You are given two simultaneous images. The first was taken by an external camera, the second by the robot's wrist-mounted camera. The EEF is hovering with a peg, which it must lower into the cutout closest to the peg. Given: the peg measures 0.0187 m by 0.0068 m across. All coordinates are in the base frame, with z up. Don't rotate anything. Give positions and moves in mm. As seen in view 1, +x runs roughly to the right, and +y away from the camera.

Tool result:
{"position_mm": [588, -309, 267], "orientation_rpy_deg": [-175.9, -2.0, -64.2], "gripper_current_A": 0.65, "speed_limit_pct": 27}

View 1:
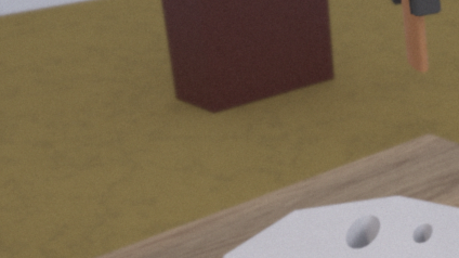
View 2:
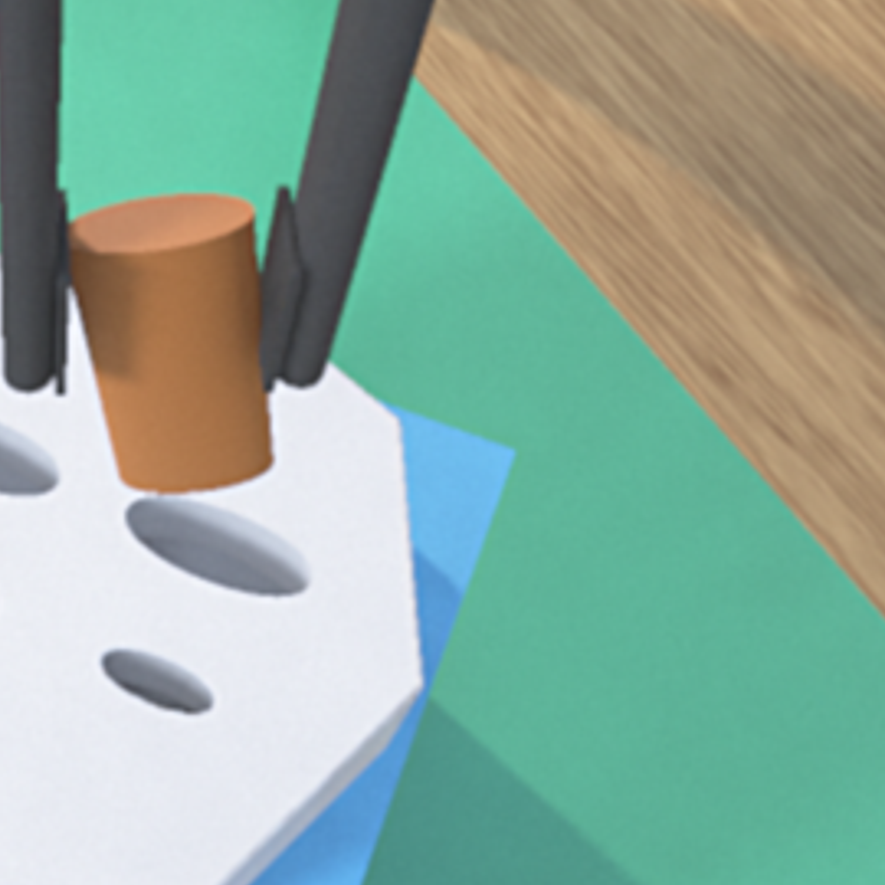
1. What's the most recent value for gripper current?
0.65 A
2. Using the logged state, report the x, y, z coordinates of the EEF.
[588, -309, 267]
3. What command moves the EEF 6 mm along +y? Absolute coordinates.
[588, -303, 267]
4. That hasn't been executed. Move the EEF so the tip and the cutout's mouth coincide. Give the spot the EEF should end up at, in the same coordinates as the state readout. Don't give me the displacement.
[587, -310, 188]
